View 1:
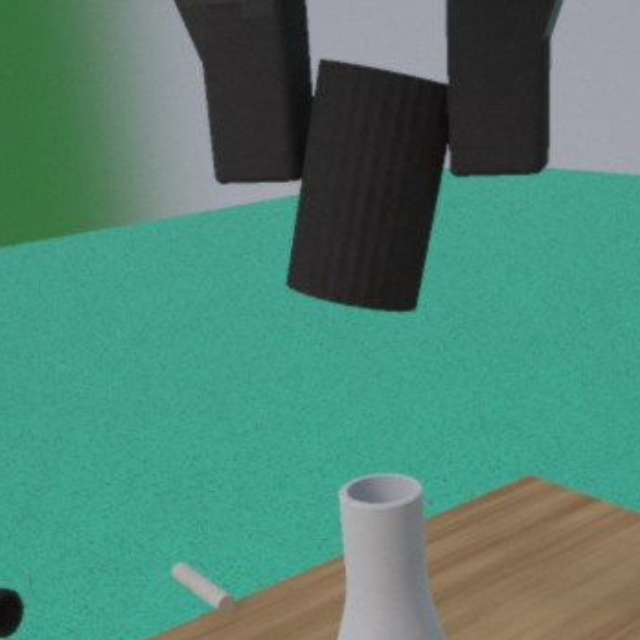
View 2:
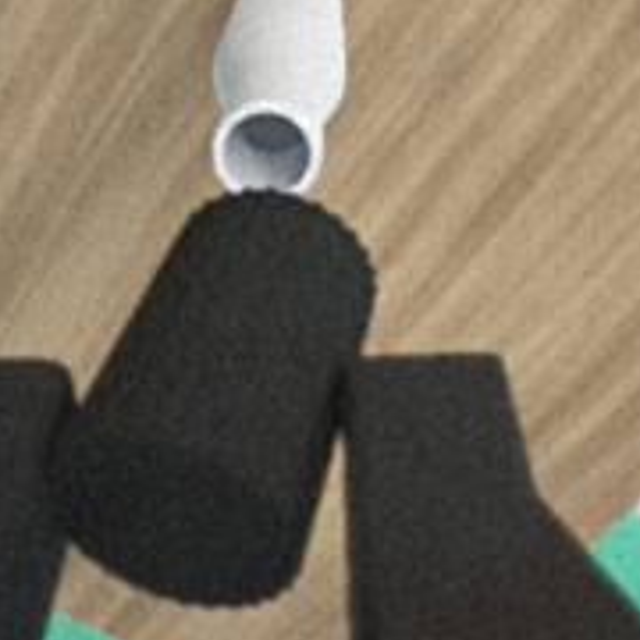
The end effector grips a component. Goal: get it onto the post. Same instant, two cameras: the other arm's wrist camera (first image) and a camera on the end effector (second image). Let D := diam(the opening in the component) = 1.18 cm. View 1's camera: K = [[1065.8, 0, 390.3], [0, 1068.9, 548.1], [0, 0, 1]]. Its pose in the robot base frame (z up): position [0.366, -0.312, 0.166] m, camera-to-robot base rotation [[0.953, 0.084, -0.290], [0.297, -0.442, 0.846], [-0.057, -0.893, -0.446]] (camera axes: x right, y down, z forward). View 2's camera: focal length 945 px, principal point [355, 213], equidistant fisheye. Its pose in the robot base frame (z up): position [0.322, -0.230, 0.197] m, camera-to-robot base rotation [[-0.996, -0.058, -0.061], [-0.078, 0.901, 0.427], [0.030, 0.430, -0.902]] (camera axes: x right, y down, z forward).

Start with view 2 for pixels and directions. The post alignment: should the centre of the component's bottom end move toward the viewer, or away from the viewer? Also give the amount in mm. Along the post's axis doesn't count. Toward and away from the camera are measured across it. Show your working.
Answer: View 2: leading end at [274, 275], post at [266, 154]
View 1: leading end at [351, 296], post at [381, 489]
Let g be the gap along the axis, d the offset away from view 2's camera, and s the offset to the right in view 2
s ≈ 1.9 mm
In view 2 it looks 8.7 mm out along the axis: 0.38 g + 0.93 d - 0.03 s = 8.7
In view 1 it looks 22.6 mm out along the axis: 0.92 g + 0.36 d + 0.16 s = 22.6
Solving: g = 24.5 mm, d = -0.6 mm
Answer: 0.6 mm away
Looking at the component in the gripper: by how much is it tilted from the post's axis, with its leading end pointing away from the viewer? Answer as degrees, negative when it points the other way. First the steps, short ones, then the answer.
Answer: If it were straight, the component would be seen about 29° from end-on
It's seen about 40° from end-on
Its tail end leans 40 - 29 = 11° away from the viewer, so its leading end points toward the viewer
Answer: -11
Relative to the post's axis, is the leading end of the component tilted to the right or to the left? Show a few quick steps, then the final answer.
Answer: Leading end at [274, 275]
20 mm back along its center line: [189, 479]
If it were straight, that would be at [259, 450]
The difference has a component of 67.5 px to the left
At about 17.58 px/mm, that's 67.5 / 17.58 = 3.8 mm
Its tail end leans asin(3.8 / 20) = 11° that way, so its leading end points to the right
Answer: right
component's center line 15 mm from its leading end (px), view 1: [374, 161]
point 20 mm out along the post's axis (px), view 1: [370, 333]
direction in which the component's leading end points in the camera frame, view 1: [-0.18, 0.92, 0.36]
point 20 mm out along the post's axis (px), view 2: [252, 250]
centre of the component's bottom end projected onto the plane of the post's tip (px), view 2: [286, 152]
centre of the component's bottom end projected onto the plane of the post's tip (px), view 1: [365, 489]
